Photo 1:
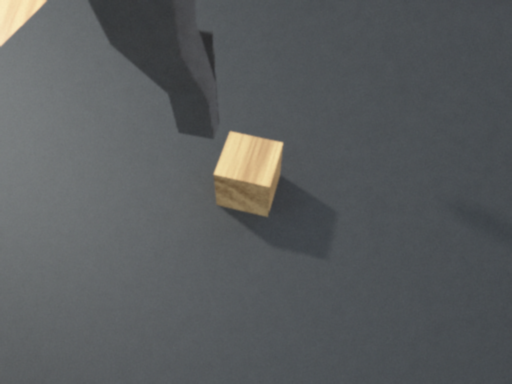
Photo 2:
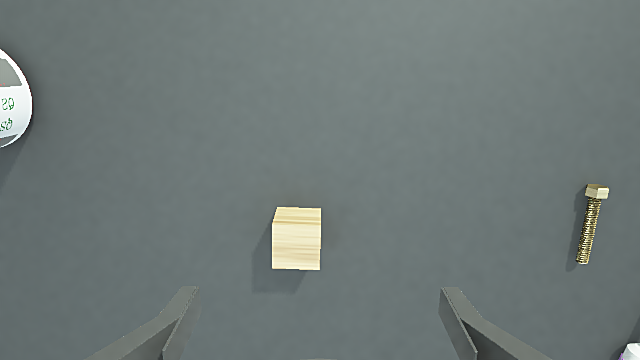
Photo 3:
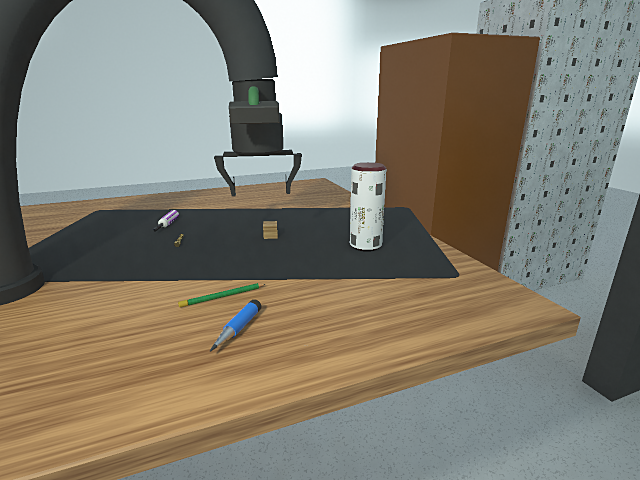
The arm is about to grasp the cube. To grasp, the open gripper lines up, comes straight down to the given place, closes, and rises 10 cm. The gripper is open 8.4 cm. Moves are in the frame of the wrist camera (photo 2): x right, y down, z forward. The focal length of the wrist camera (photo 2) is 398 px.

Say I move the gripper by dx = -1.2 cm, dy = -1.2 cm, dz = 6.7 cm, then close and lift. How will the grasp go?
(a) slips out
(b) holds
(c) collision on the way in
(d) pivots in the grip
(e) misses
b

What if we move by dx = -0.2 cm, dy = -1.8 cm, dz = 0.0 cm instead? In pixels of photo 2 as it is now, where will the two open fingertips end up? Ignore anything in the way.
(194, 248) and (433, 249)

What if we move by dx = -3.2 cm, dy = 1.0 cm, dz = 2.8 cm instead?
(145, 302) and (344, 303)
